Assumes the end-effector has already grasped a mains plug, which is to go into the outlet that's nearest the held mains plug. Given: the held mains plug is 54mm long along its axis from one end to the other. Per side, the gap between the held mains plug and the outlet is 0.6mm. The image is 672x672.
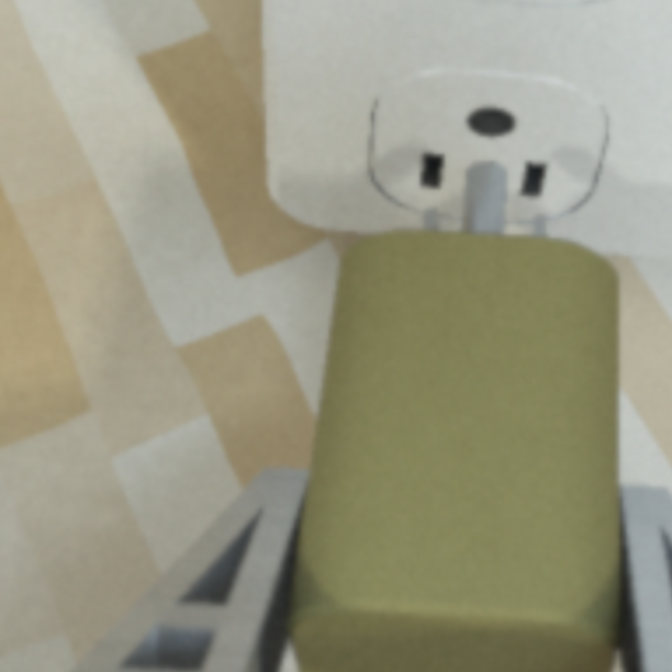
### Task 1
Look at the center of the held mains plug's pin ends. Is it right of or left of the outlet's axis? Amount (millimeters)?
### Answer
0.3 mm right

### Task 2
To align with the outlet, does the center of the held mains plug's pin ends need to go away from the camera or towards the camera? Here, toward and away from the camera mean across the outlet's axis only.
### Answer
away

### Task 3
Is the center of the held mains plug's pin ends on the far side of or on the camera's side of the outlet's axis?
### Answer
camera's side

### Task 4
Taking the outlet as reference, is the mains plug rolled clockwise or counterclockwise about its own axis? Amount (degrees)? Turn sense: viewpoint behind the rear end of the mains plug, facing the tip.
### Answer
5° counterclockwise

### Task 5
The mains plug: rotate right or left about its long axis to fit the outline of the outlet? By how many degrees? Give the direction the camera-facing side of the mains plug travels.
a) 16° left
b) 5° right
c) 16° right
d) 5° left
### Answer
b

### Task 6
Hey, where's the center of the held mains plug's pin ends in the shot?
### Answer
x=486, y=199

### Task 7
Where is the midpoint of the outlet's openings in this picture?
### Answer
x=486, y=151

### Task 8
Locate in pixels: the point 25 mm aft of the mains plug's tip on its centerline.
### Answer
x=472, y=397

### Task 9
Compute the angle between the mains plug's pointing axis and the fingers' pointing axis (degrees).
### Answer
38

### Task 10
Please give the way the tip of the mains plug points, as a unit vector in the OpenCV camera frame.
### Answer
[0.05, -0.76, 0.64]

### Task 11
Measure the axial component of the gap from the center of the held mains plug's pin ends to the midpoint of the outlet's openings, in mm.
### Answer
10.0

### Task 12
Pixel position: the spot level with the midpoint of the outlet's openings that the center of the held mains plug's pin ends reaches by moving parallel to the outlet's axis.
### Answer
x=490, y=130
